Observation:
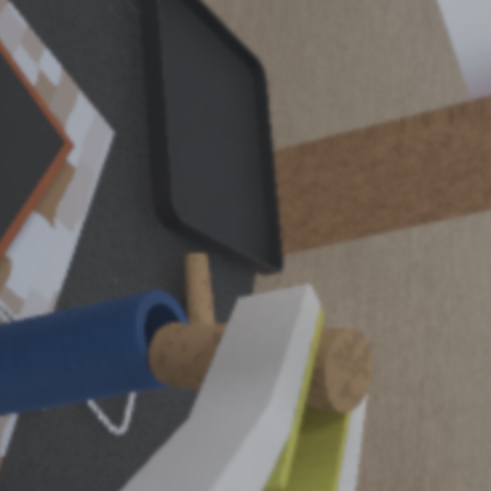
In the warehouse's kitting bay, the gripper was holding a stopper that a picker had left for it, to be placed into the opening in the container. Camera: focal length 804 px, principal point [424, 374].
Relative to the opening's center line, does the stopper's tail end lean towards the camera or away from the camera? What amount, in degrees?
Towards, 14.3°
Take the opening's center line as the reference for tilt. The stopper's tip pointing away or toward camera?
away
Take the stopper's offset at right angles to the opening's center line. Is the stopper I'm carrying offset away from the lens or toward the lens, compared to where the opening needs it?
It's offset toward the lens.
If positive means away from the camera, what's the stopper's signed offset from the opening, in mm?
-5 mm
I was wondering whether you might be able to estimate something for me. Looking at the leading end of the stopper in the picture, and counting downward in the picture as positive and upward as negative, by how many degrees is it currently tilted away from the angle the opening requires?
-11.4°
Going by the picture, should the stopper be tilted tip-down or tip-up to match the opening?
tip-down
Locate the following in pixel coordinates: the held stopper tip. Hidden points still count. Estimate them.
[173, 354]
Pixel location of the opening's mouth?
[166, 337]
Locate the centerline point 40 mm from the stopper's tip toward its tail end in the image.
[336, 369]
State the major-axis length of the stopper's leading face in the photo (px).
63 px
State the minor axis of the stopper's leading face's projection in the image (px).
46 px
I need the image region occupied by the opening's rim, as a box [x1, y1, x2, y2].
[144, 303, 186, 372]
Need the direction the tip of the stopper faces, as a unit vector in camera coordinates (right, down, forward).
[-0.88, -0.08, 0.47]
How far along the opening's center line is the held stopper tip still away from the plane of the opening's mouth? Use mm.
4 mm
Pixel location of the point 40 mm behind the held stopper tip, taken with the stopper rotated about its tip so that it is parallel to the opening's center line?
[355, 320]
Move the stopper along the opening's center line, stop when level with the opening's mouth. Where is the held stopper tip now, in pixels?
[157, 357]
